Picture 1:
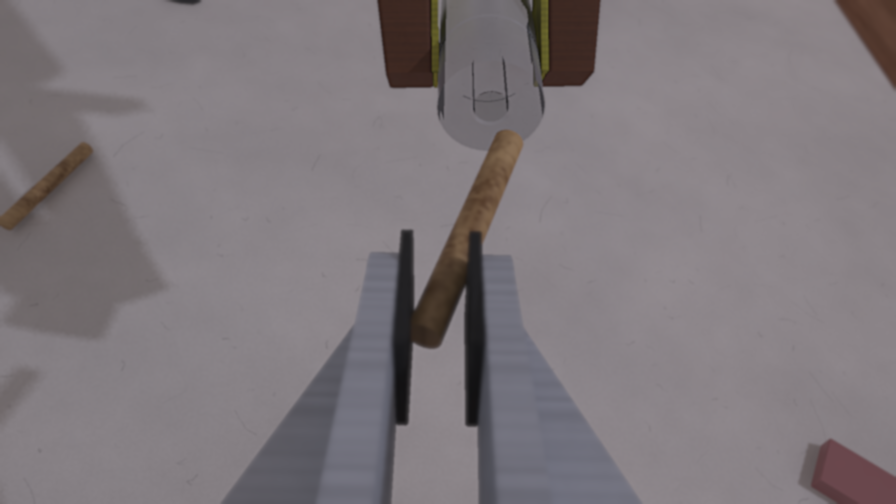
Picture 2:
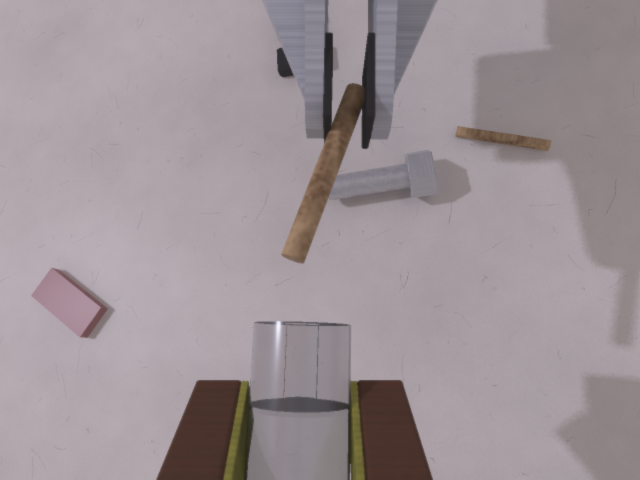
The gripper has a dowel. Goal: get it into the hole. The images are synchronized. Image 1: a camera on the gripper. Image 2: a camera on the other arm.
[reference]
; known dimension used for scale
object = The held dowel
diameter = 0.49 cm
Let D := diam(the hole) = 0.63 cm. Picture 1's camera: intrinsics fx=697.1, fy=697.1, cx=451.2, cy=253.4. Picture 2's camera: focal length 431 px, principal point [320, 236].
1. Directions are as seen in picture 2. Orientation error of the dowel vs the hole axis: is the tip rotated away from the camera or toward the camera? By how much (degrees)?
0°
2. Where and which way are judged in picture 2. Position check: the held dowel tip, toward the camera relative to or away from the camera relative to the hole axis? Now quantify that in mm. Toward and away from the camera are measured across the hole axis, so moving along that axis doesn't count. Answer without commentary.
Toward, 2.3 mm
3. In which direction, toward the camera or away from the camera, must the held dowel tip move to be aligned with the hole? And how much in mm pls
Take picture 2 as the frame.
Away, 2.3 mm
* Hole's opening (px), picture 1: [490, 108]
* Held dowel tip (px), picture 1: [508, 141]
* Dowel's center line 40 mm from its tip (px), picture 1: [424, 335]
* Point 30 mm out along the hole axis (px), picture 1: [497, 229]
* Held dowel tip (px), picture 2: [292, 258]
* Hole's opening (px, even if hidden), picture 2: [302, 323]
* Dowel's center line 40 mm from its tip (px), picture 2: [356, 91]
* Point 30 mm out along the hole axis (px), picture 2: [307, 180]
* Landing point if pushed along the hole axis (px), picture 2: [289, 323]
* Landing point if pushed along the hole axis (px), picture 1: [505, 97]
